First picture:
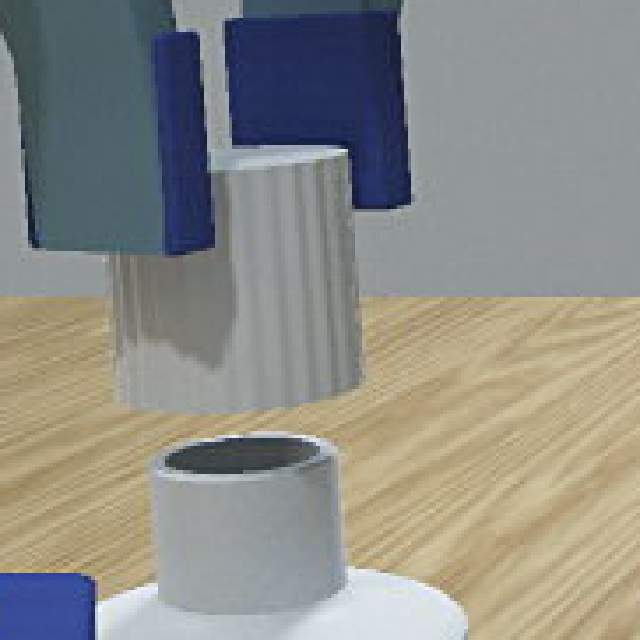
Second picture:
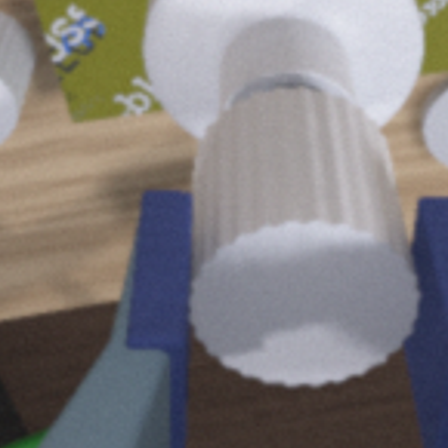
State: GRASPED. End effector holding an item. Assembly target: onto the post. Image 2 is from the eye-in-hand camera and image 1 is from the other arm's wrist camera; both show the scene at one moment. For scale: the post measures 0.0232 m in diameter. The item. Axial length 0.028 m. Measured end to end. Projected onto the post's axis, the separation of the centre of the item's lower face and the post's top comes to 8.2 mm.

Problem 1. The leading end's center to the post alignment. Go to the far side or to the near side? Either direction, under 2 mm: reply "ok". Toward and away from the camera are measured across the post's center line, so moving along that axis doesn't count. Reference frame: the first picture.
ok

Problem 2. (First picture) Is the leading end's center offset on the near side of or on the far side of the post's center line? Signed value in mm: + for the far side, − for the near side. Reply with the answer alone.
-0.4
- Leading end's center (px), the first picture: (240,387)
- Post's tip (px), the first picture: (242,454)
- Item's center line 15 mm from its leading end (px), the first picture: (230,263)
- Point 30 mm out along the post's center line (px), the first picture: (223,207)
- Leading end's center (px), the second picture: (291,165)
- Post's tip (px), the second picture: (289,129)
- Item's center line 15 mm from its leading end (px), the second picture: (297,236)
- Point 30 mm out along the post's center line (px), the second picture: (301,270)
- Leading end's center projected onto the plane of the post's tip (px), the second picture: (289,131)
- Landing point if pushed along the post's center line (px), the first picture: (245,454)

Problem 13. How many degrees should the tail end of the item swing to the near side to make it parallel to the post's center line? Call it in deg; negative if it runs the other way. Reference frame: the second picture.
0
